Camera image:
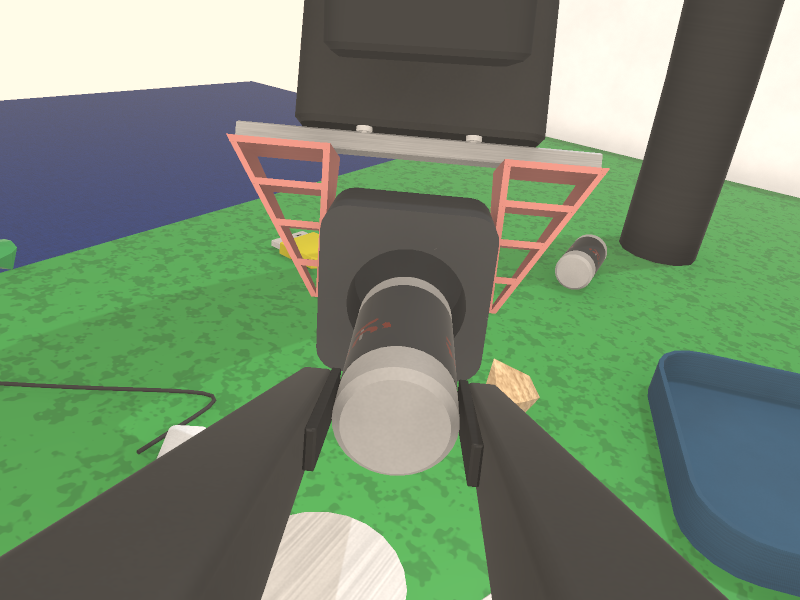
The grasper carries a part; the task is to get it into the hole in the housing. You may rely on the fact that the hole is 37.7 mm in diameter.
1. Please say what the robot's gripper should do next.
It's lined up and straight, so slide it straight in.

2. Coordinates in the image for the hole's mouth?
(406, 306)

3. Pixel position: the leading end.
(405, 317)

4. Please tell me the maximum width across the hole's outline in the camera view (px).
119

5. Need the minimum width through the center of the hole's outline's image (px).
109

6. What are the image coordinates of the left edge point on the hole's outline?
(346, 300)

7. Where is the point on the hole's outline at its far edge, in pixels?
(401, 359)

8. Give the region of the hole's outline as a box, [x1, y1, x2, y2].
[346, 249, 466, 359]

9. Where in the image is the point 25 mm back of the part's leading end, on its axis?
(401, 355)

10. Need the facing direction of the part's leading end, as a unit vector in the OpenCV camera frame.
[0.05, -0.38, 0.92]

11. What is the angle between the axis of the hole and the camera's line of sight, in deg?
23.2

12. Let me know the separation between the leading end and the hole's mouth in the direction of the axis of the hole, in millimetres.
3.1

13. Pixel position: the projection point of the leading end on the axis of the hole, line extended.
(405, 310)

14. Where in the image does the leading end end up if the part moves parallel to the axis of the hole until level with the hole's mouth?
(405, 313)
